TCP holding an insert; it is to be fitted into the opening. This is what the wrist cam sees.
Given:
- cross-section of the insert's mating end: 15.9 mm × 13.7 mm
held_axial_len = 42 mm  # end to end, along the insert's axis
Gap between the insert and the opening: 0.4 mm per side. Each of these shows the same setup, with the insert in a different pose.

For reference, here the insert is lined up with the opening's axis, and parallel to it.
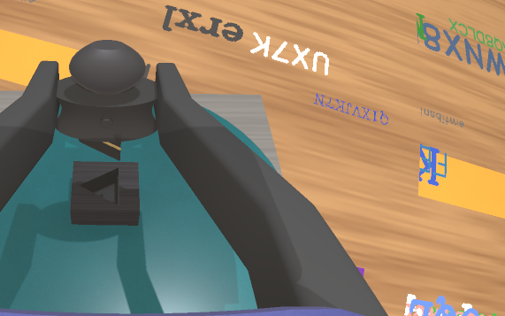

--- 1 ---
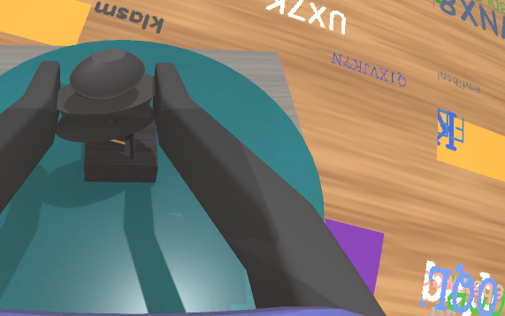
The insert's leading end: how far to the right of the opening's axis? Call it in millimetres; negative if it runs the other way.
-6
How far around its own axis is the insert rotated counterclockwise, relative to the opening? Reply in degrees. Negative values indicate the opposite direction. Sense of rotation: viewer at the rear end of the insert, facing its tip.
14.3
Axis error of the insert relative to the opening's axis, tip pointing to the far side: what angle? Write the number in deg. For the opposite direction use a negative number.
5.8
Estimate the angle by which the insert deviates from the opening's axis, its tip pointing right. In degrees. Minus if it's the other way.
-0.8
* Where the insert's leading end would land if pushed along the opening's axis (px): (104, 146)
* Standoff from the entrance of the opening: 6 mm

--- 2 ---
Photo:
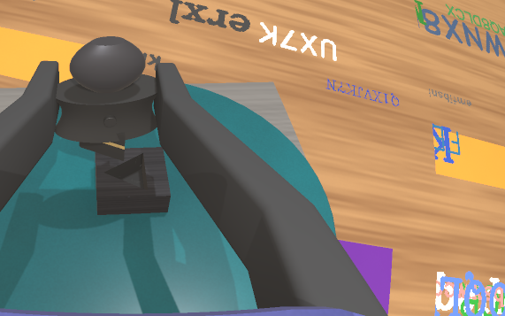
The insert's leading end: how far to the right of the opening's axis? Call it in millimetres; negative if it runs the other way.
-9
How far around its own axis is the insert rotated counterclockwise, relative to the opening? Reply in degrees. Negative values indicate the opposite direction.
4.5
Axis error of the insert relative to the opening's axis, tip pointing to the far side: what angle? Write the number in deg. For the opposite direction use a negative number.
0.0
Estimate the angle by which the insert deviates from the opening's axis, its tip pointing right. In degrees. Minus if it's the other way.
0.0
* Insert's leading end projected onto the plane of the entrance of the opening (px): (106, 173)
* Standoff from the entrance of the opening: 15 mm

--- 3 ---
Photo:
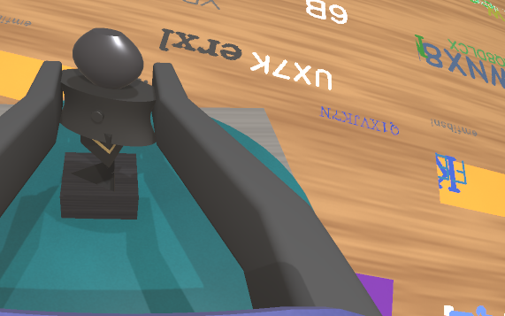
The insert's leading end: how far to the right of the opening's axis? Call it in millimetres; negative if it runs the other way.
2
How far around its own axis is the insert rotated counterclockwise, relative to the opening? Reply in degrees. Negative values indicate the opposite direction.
-22.7
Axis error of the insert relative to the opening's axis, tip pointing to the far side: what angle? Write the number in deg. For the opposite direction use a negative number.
0.0
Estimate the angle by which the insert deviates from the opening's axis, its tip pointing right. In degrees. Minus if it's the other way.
0.0
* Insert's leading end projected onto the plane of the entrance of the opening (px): (105, 173)
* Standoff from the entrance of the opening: 10 mm

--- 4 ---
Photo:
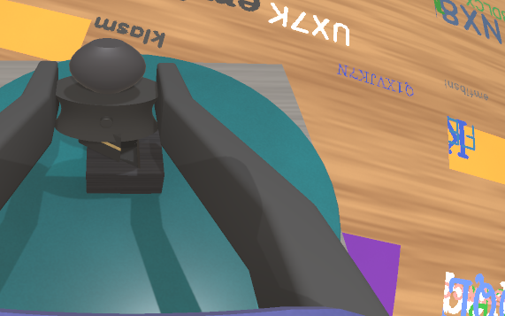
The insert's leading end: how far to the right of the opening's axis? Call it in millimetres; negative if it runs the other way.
-6
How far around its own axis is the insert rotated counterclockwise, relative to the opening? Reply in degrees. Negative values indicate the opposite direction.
-0.6
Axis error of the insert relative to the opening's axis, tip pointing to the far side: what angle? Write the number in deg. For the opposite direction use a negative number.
0.4
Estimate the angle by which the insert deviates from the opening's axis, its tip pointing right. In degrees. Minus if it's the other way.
-0.2
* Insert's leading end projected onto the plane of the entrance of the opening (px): (105, 147)
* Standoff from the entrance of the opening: 2 mm
